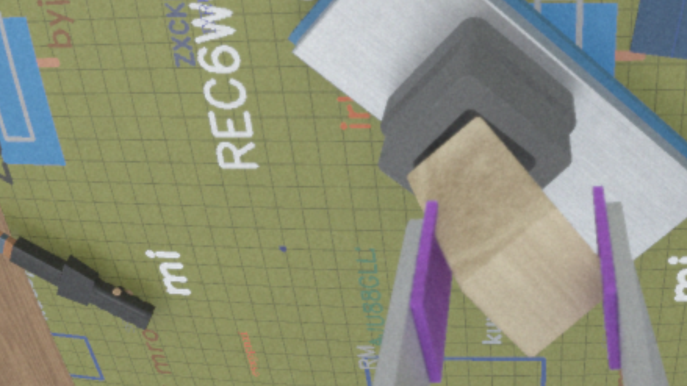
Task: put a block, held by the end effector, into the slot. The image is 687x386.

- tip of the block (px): (470, 178)
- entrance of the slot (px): (474, 163)
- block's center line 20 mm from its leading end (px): (495, 215)
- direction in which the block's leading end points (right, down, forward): [-0.29, -0.27, 0.92]
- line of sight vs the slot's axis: 33 deg
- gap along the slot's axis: 18.7 mm
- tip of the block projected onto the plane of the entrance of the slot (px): (474, 134)
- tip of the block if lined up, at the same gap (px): (470, 209)
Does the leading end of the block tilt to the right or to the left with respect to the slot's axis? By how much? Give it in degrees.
16 deg left
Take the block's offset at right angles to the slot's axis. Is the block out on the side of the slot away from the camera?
No
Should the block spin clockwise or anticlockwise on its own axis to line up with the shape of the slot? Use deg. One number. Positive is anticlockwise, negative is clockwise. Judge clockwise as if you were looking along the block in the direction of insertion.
+12
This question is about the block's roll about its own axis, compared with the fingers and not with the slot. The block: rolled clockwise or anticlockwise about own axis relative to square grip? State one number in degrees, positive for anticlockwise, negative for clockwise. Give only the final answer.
+30
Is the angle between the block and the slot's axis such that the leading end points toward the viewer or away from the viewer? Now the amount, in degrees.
13 deg away
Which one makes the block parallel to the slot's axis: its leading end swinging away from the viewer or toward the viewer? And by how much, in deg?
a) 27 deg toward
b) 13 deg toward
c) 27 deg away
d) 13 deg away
b
